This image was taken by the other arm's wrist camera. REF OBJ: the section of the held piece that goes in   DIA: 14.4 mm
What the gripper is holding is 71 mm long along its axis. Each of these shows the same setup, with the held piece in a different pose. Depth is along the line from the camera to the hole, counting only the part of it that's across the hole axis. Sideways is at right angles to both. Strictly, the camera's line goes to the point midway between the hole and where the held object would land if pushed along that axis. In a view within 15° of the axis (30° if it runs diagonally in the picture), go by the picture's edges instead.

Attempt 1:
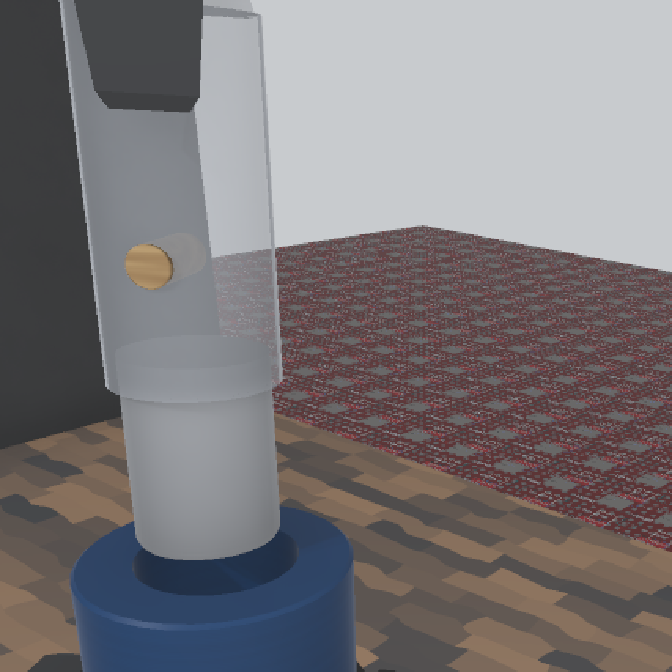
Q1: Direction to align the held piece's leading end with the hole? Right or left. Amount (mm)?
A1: Right, 0.6 mm
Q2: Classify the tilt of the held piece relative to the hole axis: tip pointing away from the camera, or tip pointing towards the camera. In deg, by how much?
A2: Towards, 3.1 degrees
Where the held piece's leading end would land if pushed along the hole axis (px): [211, 543]
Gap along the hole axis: 1.3 mm

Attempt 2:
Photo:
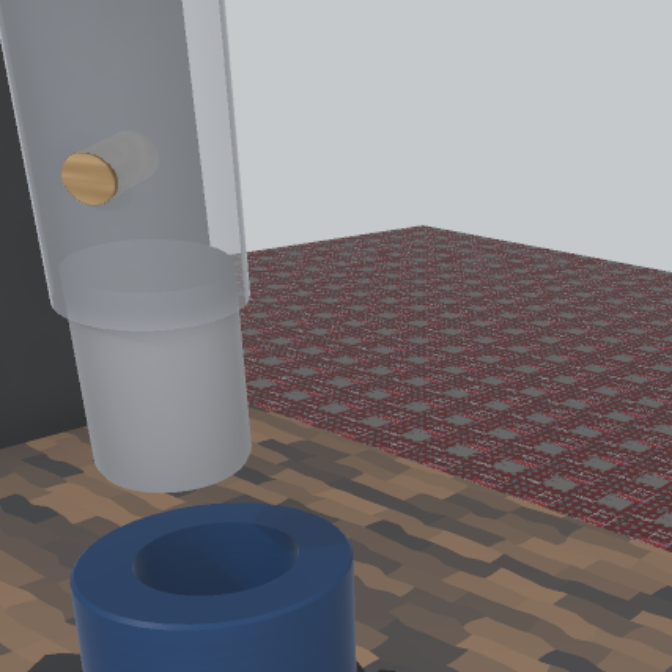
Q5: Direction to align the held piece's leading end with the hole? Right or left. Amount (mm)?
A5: Right, 3.1 mm
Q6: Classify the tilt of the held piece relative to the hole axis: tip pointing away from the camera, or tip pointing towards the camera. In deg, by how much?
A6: Away, 7.0 degrees
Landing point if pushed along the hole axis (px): [185, 559]
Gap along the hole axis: 11.7 mm

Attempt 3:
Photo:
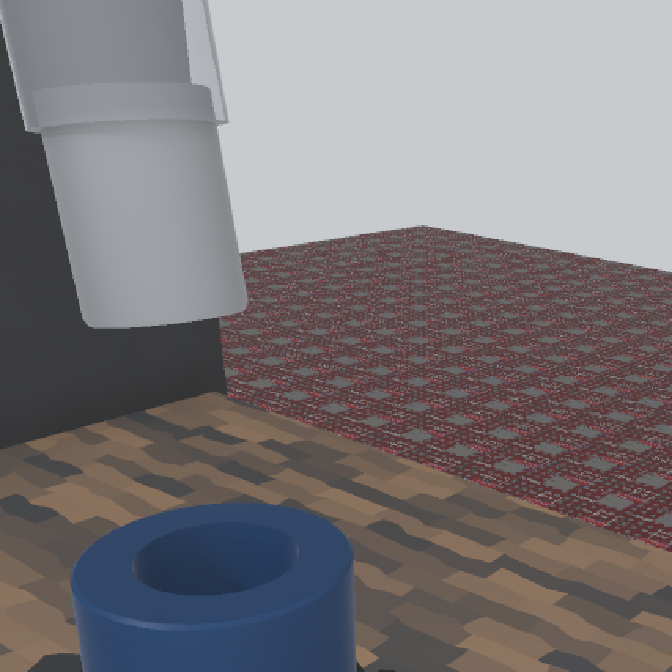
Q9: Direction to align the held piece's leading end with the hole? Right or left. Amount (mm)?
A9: Right, 2.5 mm
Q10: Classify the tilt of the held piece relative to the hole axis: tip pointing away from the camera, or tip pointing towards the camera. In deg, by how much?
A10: Towards, 9.4 degrees
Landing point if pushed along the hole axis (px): [192, 559]
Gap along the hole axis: 26.2 mm

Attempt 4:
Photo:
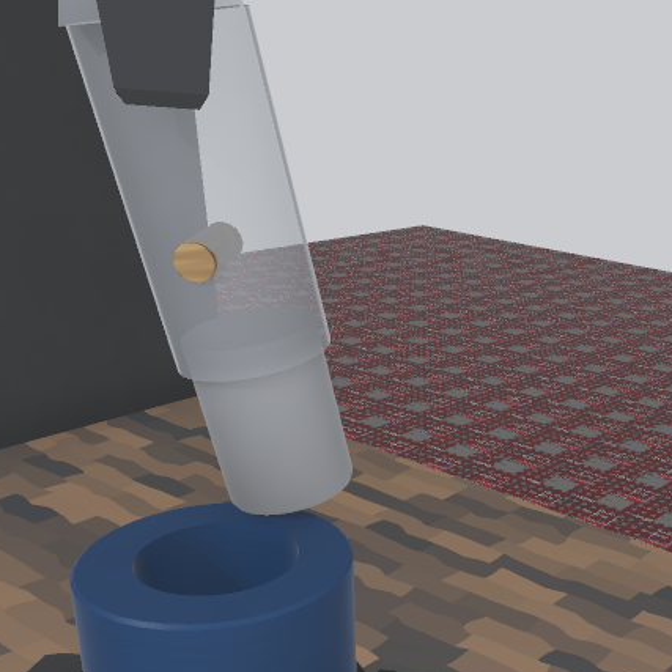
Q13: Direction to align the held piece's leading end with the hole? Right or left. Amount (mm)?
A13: Left, 8.4 mm
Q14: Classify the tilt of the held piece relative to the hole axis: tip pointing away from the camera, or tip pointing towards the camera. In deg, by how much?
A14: Away, 0.8 degrees
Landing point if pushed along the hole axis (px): [294, 497]
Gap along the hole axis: 1.5 mm

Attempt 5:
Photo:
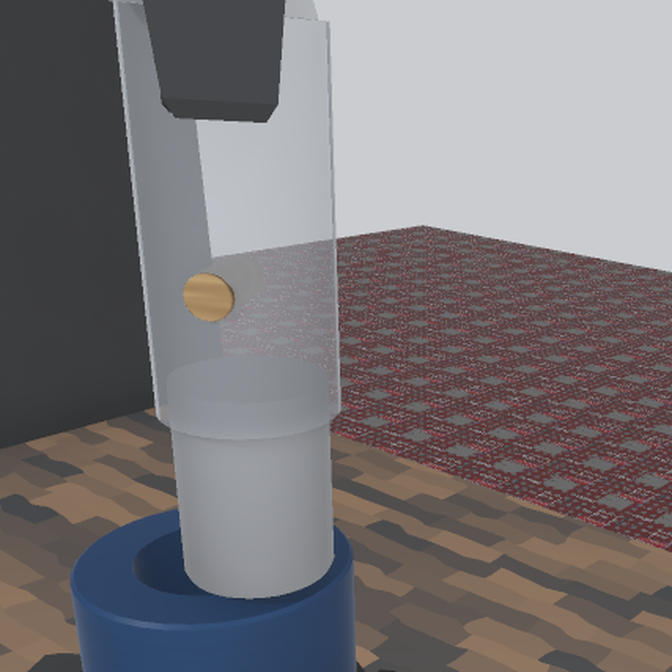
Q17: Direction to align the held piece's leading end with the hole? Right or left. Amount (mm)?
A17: Left, 4.1 mm
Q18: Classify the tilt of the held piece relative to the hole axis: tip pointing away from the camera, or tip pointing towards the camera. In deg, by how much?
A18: 0.0 degrees
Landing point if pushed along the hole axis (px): [262, 576]
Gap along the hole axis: 1.4 mm

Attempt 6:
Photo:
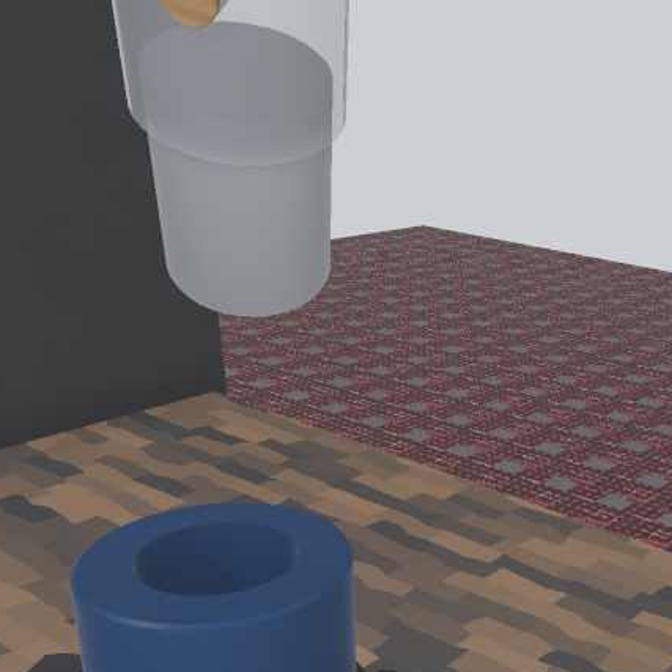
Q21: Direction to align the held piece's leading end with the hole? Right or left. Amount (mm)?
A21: Left, 5.0 mm
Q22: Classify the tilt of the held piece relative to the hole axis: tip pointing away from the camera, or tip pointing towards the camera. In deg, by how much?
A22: Away, 28.1 degrees
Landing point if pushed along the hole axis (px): [268, 560]
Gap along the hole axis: 31.4 mm

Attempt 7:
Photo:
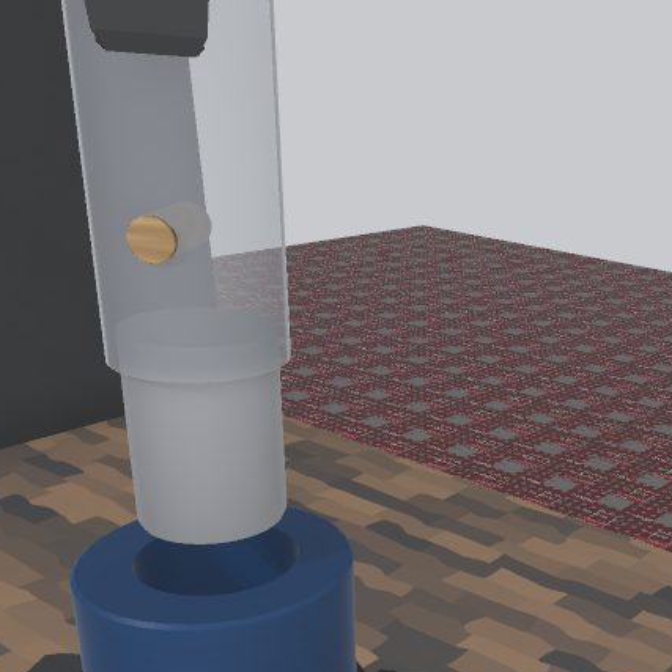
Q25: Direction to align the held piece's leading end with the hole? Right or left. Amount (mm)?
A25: 0.0 mm
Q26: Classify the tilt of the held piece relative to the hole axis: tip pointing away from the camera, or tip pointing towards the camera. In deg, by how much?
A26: 0.0 degrees
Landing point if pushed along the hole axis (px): [218, 556]
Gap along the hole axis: 5.0 mm

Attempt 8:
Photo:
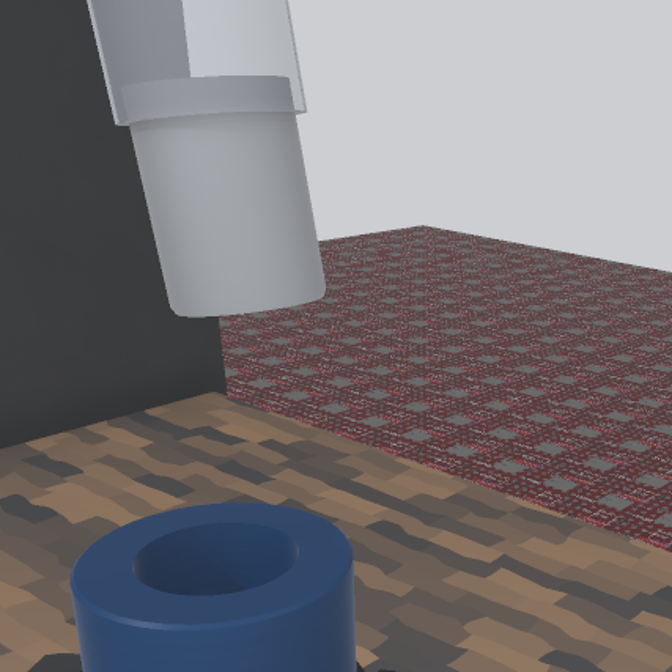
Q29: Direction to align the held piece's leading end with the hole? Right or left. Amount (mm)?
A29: Left, 4.9 mm
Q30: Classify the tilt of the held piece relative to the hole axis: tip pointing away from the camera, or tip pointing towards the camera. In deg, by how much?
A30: Towards, 8.0 degrees
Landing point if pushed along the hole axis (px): [267, 552]
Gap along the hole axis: 27.3 mm
